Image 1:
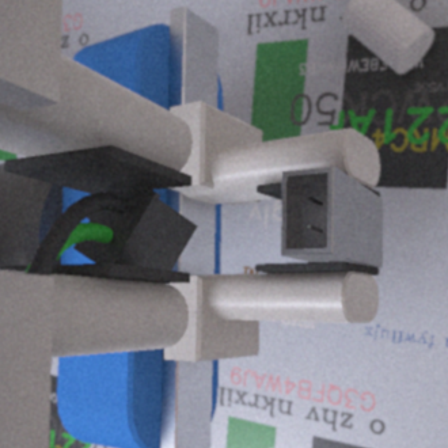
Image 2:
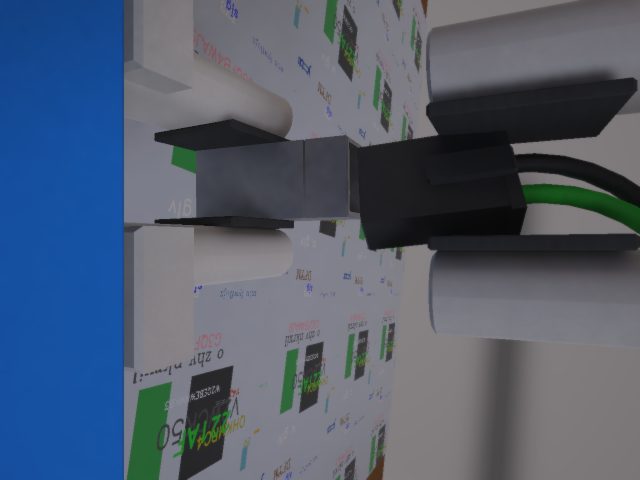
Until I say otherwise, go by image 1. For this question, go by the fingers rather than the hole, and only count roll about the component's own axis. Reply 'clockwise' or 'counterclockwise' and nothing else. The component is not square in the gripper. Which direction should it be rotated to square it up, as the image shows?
counterclockwise

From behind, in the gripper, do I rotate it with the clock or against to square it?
against

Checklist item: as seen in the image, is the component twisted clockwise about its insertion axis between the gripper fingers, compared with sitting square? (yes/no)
Yes

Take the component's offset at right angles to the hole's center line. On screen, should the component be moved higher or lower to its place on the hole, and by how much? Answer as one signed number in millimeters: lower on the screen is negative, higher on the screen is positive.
+15.1 mm

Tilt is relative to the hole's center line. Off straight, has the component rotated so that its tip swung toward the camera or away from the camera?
Away from the camera

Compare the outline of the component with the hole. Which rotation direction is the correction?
Counterclockwise

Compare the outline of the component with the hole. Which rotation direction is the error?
Clockwise

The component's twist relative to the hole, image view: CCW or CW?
CW

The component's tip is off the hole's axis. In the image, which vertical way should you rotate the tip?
Up

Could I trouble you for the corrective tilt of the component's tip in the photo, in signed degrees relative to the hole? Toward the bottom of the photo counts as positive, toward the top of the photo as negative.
-8.5°

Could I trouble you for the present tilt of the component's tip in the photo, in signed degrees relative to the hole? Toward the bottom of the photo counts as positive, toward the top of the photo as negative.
+8.5°

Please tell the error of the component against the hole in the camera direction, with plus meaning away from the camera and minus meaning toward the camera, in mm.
+25.1 mm
